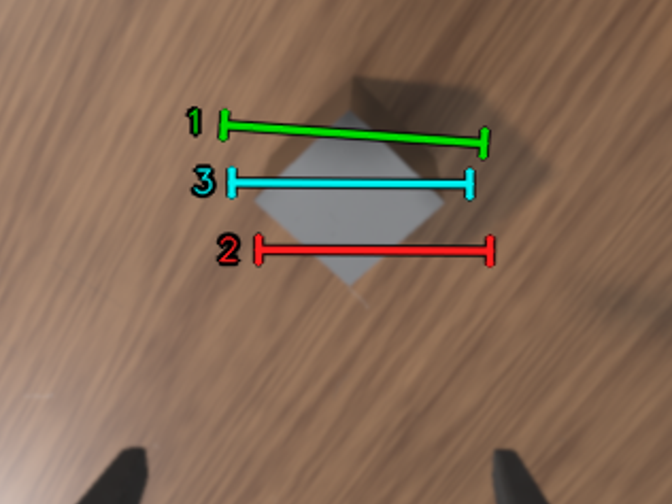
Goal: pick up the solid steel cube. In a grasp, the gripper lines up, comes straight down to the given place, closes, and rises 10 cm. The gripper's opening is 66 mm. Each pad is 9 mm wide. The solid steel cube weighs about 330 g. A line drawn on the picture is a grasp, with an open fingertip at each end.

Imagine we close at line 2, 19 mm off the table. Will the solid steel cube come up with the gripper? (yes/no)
no
